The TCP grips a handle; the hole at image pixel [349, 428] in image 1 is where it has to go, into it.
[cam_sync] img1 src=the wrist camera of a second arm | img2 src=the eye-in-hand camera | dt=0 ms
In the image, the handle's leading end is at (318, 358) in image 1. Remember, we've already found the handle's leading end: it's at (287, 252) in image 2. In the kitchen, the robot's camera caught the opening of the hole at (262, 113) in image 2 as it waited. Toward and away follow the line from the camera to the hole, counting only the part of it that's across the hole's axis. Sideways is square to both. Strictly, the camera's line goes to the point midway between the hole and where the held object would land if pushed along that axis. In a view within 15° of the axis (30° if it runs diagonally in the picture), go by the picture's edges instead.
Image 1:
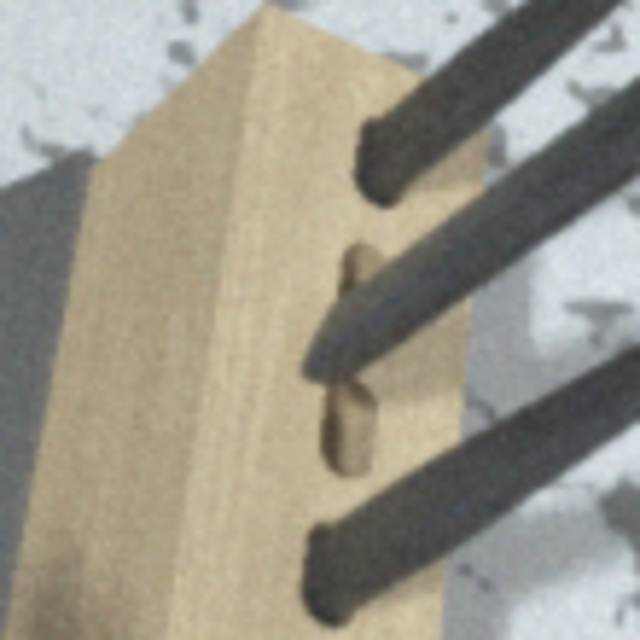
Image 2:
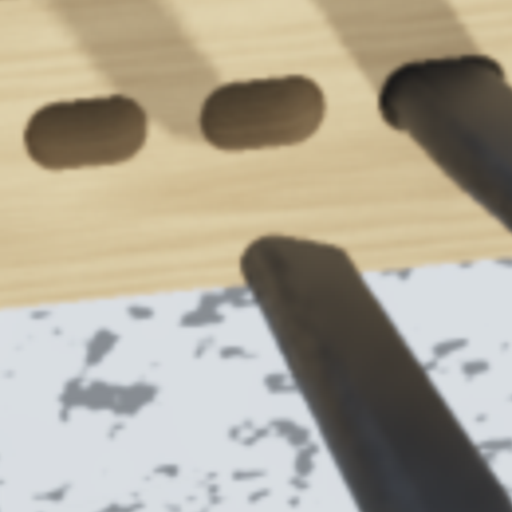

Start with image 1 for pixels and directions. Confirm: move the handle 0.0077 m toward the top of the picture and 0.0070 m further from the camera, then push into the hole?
No. That move goes the wrong way. Twist the handle 15° anticlockwise, as seen from its rear end. Move the handle 0.0077 m toward the bottom of the picture and 0.0070 m further from the camera. Then slide it straight in.
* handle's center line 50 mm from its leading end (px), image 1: (620, 139)
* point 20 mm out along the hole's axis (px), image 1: (455, 354)
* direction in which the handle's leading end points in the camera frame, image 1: [-0.49, 0.40, 0.78]
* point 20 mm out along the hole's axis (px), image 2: (302, 174)
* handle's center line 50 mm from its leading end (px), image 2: (423, 486)
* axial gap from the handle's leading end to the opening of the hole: 0.0107 m
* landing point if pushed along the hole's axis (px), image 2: (267, 216)
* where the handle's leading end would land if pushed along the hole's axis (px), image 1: (264, 398)
